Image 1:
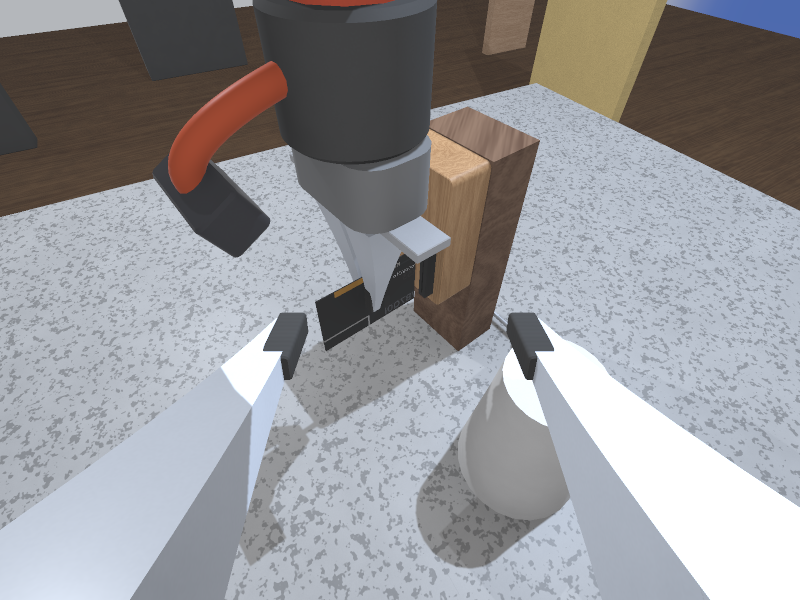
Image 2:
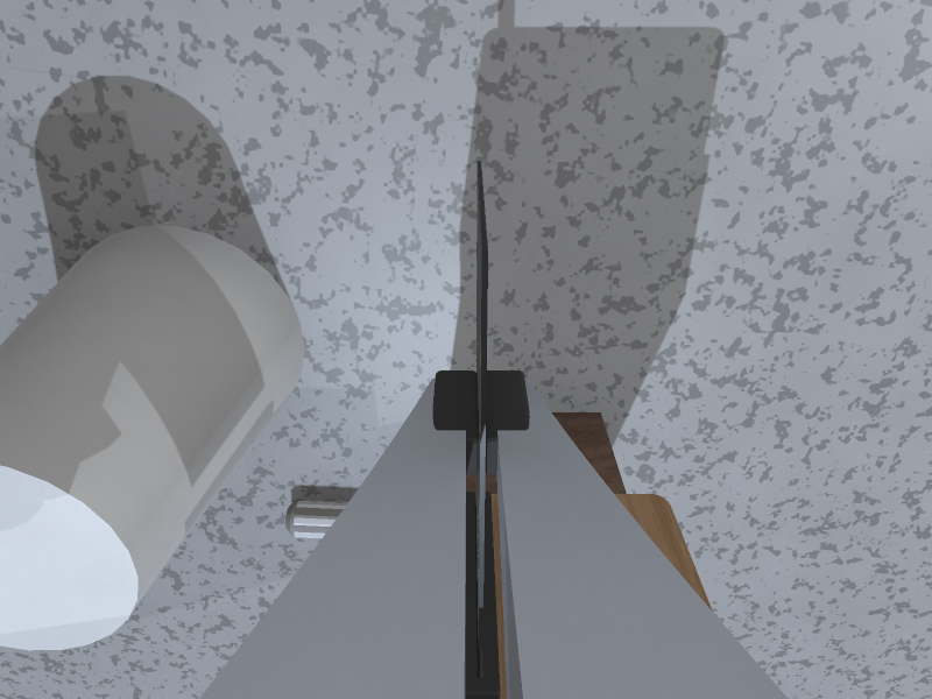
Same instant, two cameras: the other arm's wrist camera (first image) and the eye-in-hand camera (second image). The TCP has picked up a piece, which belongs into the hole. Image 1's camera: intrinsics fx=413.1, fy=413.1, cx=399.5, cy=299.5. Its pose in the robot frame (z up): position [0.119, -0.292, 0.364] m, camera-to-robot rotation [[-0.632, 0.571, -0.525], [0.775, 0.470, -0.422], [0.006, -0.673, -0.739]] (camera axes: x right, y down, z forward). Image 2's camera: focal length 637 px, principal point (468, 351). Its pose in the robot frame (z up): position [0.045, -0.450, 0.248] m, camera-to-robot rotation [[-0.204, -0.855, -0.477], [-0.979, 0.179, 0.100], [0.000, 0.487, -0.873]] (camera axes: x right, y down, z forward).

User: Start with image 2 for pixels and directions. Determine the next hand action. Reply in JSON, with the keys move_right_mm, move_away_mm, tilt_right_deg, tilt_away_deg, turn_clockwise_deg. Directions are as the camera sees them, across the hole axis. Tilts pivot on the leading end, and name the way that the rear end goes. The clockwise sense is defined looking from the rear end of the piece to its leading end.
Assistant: {"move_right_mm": 0.0, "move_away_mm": 0.0, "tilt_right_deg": 0, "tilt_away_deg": 0, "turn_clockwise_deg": 0}
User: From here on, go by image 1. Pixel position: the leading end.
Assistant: (414, 274)
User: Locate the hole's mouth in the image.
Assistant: (422, 269)
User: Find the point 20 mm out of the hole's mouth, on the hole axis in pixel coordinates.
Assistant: (403, 280)
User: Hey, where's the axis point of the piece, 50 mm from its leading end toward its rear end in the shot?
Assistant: (362, 304)
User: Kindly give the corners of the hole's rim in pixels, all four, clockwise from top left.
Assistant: (424, 243), (425, 244), (422, 292), (421, 292)
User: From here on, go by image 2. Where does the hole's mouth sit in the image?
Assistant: (478, 574)
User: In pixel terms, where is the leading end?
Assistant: (478, 549)
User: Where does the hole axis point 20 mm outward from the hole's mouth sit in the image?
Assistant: (479, 514)
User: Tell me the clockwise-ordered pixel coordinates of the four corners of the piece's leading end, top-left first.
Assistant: (475, 479), (479, 479), (482, 644), (478, 644)
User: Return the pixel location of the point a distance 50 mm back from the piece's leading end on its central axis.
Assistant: (480, 372)
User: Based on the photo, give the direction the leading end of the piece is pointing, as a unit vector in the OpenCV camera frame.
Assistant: [0.00, 0.87, 0.49]
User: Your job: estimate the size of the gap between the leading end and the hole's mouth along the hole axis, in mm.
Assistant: 9 mm
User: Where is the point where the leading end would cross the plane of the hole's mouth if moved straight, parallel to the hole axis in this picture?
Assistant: (478, 574)
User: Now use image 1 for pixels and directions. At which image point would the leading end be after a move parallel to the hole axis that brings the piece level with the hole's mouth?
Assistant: (422, 269)
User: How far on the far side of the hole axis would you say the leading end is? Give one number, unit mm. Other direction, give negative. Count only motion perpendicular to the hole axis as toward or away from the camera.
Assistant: 0
